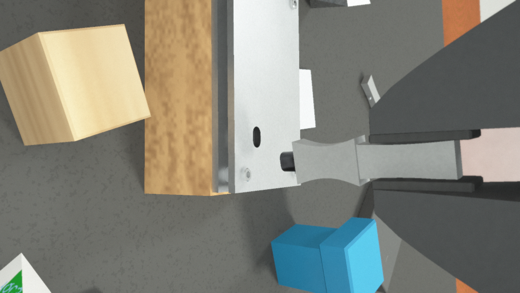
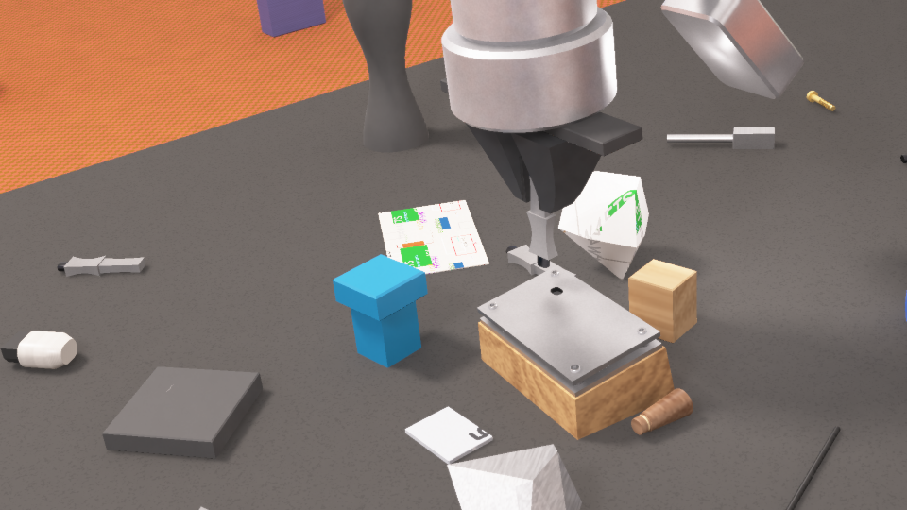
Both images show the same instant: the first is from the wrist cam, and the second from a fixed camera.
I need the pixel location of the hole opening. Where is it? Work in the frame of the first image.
(256, 137)

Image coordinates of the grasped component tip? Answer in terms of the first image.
(284, 161)

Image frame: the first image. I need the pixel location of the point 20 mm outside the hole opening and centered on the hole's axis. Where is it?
(312, 134)

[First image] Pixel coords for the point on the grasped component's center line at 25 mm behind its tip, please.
(356, 160)

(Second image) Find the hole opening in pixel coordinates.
(556, 291)

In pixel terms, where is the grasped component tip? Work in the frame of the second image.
(543, 265)

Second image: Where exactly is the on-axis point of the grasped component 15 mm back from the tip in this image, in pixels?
(542, 236)

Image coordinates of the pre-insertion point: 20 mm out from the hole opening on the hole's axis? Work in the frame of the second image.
(549, 255)

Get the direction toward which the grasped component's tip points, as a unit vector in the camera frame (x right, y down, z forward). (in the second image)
[0.07, 0.89, 0.45]

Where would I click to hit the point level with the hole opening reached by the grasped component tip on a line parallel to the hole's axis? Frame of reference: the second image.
(547, 283)

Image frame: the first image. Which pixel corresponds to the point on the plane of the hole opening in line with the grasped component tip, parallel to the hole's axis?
(256, 161)

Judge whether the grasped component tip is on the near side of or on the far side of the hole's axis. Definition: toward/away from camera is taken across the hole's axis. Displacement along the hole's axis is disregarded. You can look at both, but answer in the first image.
Near side

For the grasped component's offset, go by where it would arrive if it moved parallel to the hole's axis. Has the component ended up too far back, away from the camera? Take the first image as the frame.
No

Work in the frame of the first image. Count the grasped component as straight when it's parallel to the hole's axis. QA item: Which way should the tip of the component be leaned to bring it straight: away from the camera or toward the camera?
The tip should be leaned 10° toward the camera.

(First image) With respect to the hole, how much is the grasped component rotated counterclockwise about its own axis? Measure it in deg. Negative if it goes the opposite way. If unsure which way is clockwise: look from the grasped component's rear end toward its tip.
11

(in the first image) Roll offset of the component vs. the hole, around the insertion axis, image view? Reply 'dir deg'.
ccw 11

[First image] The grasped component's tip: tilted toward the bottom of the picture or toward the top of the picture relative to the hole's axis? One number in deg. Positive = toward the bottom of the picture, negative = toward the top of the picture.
1

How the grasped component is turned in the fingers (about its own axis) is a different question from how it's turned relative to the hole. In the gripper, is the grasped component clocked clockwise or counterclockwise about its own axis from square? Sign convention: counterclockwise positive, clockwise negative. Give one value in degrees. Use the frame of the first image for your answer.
6

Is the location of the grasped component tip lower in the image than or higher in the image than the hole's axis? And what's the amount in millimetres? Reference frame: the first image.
Lower, 8.2 mm

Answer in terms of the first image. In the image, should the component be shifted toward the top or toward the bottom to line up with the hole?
Toward the top

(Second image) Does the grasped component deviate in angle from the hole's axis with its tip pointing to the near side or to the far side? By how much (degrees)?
Near side, 4°

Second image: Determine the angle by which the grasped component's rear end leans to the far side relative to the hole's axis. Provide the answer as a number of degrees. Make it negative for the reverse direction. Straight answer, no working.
4
